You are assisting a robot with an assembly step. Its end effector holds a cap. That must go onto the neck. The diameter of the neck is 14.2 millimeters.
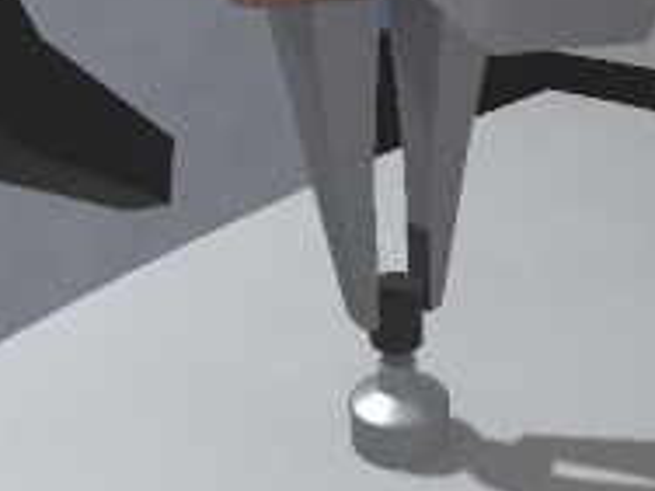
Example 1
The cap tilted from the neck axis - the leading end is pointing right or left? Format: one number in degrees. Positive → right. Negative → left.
0.2
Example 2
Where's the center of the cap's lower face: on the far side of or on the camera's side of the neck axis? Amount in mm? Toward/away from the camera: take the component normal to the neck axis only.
Hard to tell from this view: somewhere between 3.0 mm to the camera's side and 7.0 mm to the far side. I'd look again from closer, or from another side.
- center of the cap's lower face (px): (397, 340)
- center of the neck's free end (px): (397, 359)
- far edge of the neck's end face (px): (396, 348)
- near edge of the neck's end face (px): (397, 370)
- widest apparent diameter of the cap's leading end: 53 px
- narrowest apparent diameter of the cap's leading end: 28 px
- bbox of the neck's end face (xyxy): [377, 348, 416, 370]
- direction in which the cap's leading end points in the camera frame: [0.02, 0.79, 0.61]
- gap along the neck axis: 8.1 mm
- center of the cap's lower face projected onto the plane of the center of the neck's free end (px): (397, 359)
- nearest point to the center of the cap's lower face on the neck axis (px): (396, 340)
